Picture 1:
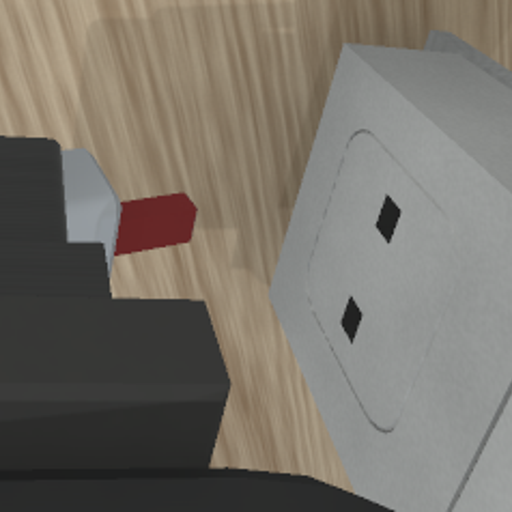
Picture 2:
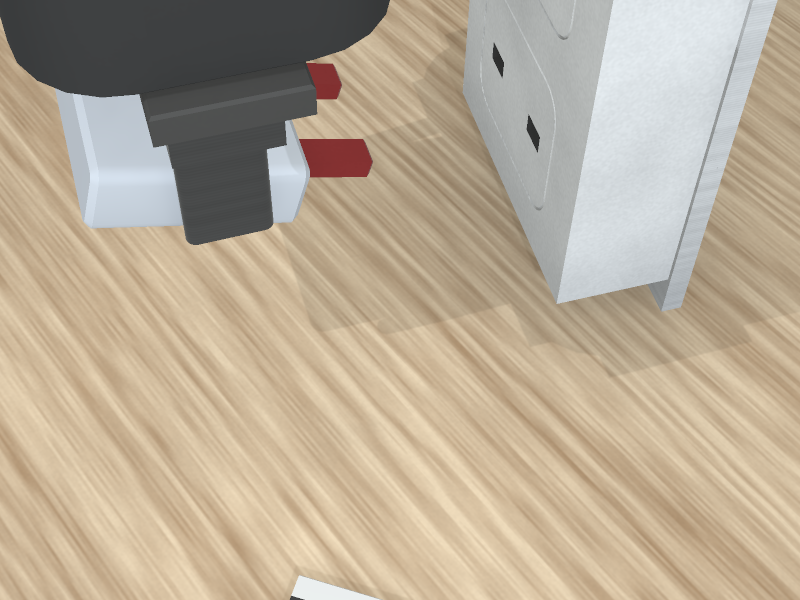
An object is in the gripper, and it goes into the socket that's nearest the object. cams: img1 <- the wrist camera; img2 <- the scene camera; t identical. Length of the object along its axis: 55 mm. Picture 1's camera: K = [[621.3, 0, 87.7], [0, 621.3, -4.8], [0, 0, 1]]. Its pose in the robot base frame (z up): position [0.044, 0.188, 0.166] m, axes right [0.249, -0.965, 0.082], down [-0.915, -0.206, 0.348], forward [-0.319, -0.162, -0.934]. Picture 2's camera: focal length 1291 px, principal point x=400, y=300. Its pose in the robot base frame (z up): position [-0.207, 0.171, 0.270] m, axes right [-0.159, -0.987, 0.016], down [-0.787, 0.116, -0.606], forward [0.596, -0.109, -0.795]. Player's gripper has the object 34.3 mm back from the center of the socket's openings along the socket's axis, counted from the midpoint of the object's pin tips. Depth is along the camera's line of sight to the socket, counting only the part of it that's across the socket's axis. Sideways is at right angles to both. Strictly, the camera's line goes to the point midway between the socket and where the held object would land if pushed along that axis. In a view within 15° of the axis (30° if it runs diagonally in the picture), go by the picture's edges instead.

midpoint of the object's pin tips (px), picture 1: x=178, y=271
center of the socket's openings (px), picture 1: x=369, y=270
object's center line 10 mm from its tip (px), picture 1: x=122, y=283
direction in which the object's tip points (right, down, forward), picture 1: [0.93, -0.02, 0.36]
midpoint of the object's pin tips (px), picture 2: x=351, y=118
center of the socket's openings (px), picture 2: x=515, y=95
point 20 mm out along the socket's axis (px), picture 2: x=420, y=113
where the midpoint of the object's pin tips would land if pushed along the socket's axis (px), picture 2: x=516, y=87
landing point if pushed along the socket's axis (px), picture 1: x=375, y=280
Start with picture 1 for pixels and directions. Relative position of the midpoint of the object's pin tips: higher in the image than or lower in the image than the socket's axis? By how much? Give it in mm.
lower, 1.5 mm
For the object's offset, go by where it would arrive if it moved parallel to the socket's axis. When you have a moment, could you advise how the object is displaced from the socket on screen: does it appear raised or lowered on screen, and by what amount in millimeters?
Lowered, 1.5 mm
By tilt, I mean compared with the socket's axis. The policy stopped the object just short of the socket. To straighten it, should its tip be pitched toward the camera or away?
Its tip should be pitched toward the camera.
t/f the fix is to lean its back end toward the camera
false
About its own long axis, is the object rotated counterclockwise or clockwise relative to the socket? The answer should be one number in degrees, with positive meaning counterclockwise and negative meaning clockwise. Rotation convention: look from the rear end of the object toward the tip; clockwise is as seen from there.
0
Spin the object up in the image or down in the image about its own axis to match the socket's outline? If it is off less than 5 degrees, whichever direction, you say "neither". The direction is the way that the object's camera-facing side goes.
neither
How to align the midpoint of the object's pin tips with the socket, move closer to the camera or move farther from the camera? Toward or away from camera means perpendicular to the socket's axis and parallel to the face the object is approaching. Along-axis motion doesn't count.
farther
